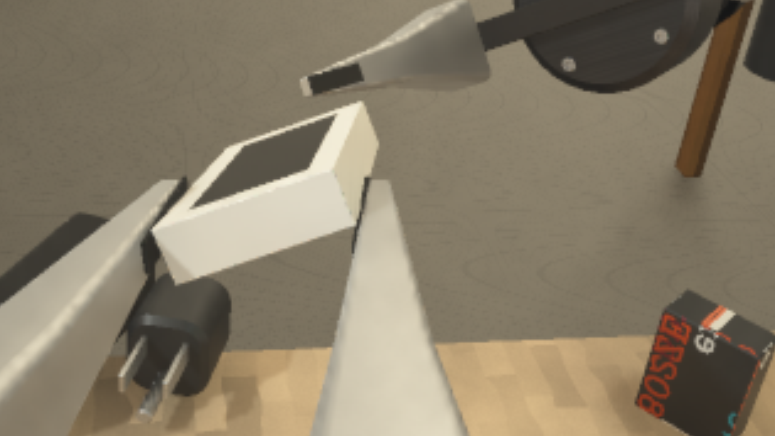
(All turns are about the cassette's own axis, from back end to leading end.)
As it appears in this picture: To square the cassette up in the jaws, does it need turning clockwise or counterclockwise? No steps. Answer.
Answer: clockwise
